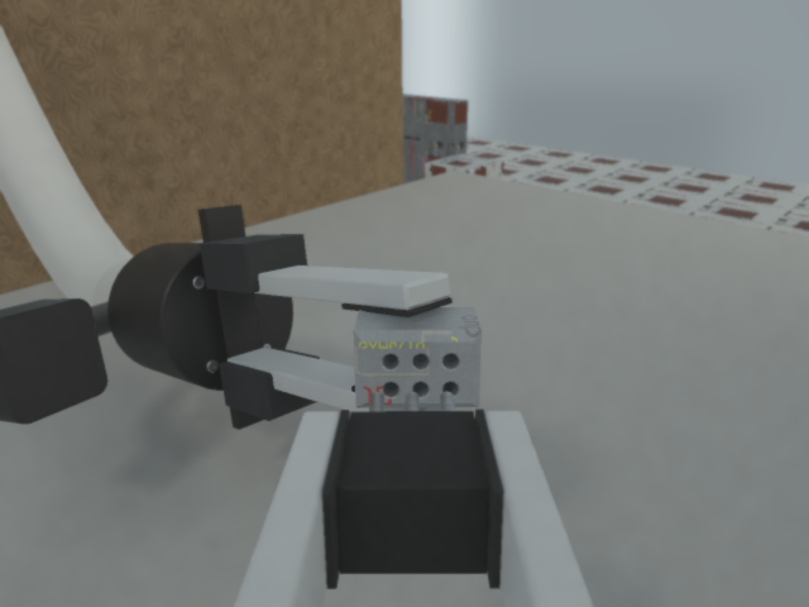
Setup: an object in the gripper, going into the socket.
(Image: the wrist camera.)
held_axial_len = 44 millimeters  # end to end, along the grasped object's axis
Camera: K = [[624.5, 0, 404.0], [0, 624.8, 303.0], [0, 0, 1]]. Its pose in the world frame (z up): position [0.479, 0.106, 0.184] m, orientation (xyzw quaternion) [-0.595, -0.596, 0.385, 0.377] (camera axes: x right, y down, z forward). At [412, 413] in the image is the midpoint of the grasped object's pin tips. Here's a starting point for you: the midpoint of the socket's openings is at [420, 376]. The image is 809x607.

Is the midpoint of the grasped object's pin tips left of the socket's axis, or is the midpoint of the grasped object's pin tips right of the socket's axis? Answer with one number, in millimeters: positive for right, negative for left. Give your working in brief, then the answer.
Tip at [412, 413], socket at [420, 376]
Gap along the axis ≈ 21.5 mm
Pushed straight in, it lands at [412, 377]
Its miss has a component of 8.8 px left
Scale that way ≈ 3.76 px/mm
Offset = 8.8 / 3.76 = 2.3 mm
=> -2.3

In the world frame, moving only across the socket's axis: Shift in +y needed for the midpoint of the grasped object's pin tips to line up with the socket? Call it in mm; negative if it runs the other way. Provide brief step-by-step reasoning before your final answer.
Move right ≈ 2.3 mm, along [0.00, 1.00, 0.02]
Move away from the camera ≈ -0.2 mm, along [0.15, 0.02, -0.99]
y: 2.3 × 1.0 + -0.2 × 0.02 = 2.3 mm
=> 2.3

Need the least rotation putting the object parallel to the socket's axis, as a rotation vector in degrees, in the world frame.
[0, 0, 0]

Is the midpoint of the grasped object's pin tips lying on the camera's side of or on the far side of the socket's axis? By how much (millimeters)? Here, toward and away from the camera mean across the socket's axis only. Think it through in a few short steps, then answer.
Tip at [412, 413], socket at [420, 376]
Gap along the axis ≈ 21.5 mm
Pushed straight in, it lands at [412, 377]
Its miss has a component of 0.7 px away from the camera
Scale that way ≈ 3.48 px/mm
Offset = 0.7 / 3.48 = 0.2 mm
=> Far side, 0.2 mm

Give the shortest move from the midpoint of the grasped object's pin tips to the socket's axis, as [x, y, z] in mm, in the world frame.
[0.0, 2.3, 0.2]

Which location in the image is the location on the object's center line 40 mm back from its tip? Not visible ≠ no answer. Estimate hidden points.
[412, 518]

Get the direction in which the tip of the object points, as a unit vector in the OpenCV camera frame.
[0.01, -0.28, 0.96]

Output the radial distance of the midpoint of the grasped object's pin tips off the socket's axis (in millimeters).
2.3 mm
